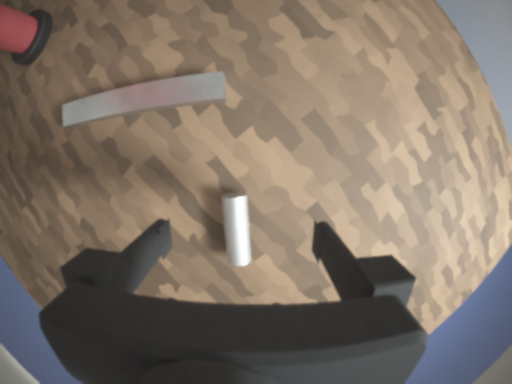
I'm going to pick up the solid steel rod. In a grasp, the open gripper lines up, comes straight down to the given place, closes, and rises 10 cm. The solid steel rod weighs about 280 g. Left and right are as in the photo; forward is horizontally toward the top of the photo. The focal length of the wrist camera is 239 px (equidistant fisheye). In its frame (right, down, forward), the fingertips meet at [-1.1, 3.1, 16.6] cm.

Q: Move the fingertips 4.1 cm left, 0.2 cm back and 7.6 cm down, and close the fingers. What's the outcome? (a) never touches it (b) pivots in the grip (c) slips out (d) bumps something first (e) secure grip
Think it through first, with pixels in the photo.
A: Open fingertips: [159, 206] and [255, 208]
Their height above the table: 1.0 cm
Way in: clear.
The fingers overlap it by 1.6 cm from their tips.
Width at the pads: 3.0 cm
Once gripped, the pads press on it head-on.
Weight: about 280 g
Center of mass: [236, 229], 2.2 cm horizontally from the middle of where it's gripped
The pads can hold that.
Answer: e

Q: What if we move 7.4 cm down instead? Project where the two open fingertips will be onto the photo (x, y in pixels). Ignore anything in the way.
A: [194, 206] and [296, 207]

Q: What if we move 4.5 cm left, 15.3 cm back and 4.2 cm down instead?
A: [166, 333] and [252, 340]

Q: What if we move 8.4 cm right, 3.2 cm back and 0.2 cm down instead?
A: [285, 272] and [400, 264]

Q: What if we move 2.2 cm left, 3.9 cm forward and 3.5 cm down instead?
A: [156, 173] and [278, 174]

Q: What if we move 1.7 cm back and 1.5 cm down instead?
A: [179, 245] and [307, 247]

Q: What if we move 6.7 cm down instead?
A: [193, 208] and [297, 209]

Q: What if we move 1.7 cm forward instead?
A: [168, 210] and [314, 212]
